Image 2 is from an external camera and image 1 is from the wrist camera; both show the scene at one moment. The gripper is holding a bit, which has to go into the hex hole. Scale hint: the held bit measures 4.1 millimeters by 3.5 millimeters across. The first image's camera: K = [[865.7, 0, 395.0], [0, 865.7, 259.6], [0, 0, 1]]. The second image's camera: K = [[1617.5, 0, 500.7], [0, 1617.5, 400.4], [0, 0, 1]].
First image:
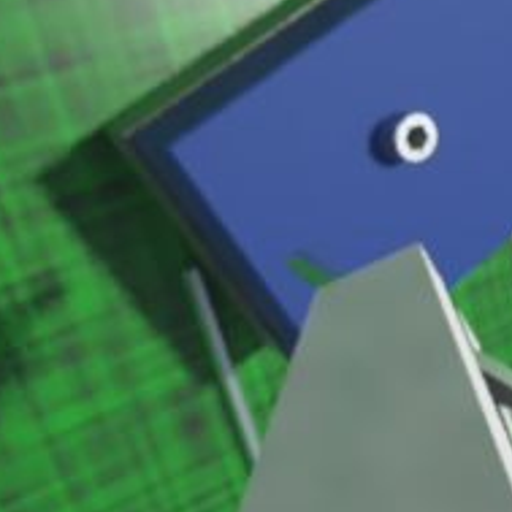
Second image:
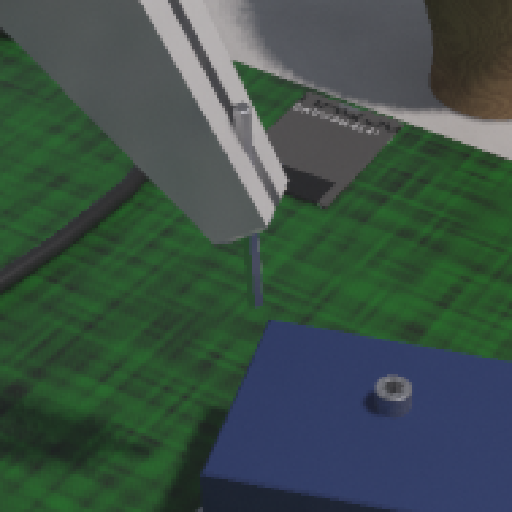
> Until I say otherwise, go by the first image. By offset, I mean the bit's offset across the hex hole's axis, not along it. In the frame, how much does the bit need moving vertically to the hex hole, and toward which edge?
24.8 mm, toward the top edge

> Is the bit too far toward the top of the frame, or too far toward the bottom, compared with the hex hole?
Too far toward the bottom

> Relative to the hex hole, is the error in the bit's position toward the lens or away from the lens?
Toward the lens

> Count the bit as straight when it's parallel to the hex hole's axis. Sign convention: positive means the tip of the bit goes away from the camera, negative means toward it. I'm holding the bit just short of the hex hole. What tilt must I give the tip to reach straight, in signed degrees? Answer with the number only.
2

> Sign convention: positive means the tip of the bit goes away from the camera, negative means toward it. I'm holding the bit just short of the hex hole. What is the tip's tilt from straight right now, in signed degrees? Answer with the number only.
-2

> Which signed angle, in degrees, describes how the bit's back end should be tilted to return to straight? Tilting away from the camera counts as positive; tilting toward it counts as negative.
-2°

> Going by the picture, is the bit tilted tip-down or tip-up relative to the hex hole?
tip-up
